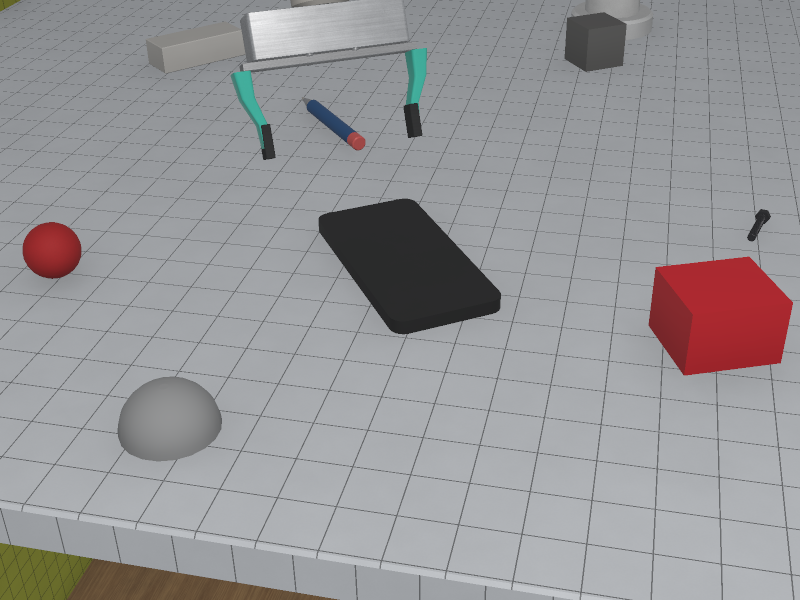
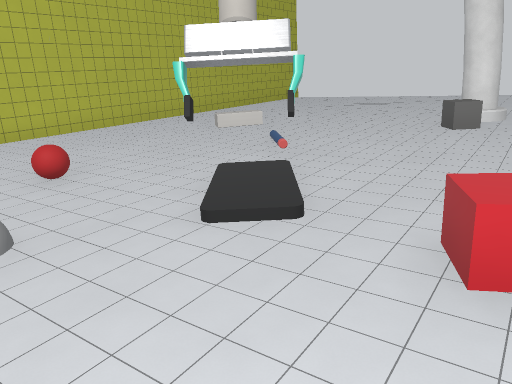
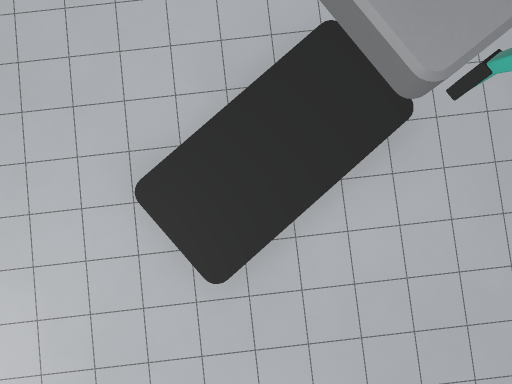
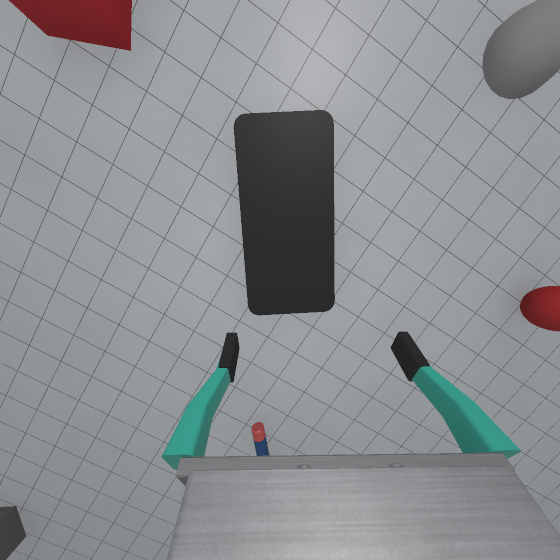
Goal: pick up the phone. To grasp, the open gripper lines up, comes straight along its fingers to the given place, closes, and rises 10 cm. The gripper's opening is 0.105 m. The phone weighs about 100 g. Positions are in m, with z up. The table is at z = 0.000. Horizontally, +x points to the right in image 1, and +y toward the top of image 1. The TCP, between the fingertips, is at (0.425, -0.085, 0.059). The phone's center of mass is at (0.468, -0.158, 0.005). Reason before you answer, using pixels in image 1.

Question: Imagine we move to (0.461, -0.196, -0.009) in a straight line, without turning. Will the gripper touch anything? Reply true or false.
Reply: Path of the gripper's tip: (343, 147) to (393, 305)
Height above the table: 0.059 m to -0.009 m
After 0.092 m, a finger hits the phone at (449, 238).
Answer: true
